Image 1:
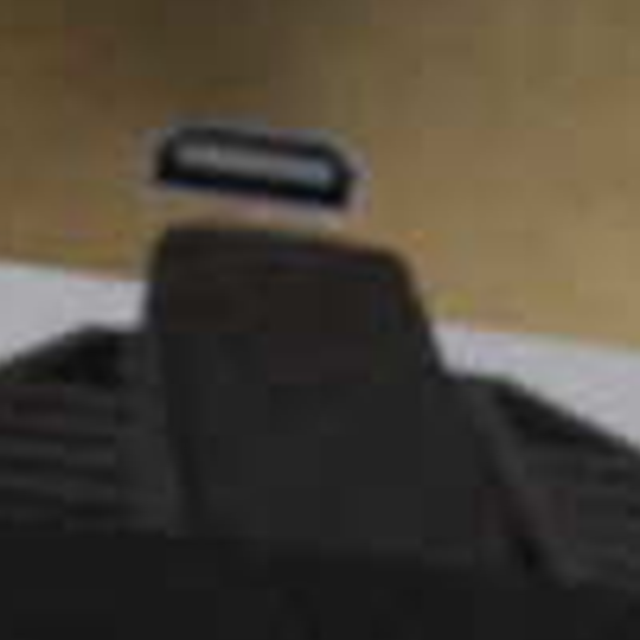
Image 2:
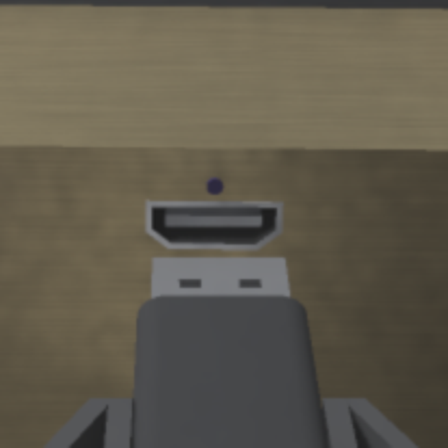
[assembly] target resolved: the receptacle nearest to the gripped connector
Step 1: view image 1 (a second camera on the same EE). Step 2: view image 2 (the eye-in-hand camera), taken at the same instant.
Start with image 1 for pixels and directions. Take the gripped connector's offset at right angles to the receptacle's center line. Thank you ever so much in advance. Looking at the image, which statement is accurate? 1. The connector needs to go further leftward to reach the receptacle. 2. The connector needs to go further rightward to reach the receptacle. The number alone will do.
2
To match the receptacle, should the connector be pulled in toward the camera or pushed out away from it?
Pulled in
